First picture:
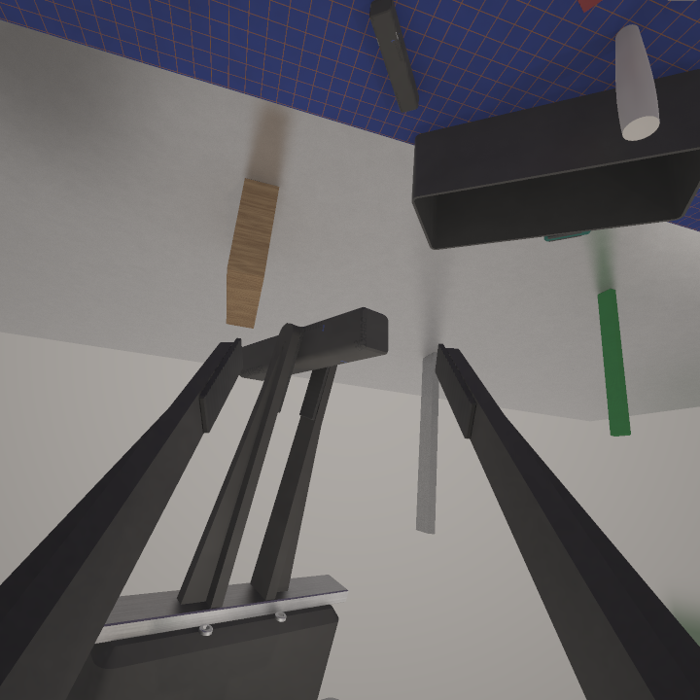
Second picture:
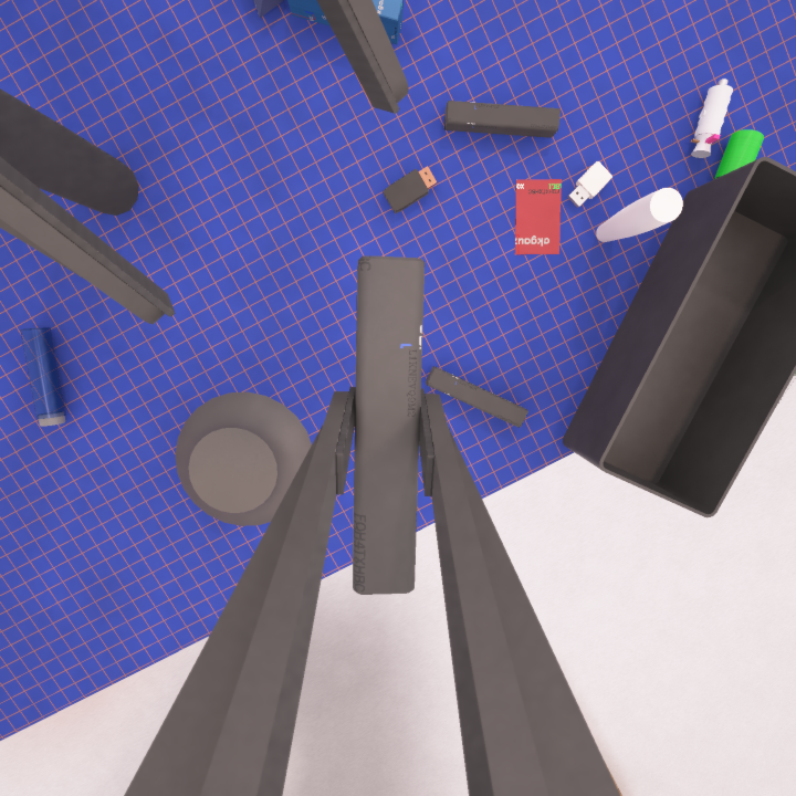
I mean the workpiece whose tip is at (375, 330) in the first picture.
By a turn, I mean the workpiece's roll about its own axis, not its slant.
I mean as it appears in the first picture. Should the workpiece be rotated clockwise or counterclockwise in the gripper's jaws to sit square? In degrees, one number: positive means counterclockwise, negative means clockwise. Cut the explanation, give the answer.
-4.6

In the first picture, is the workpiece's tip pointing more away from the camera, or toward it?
Toward
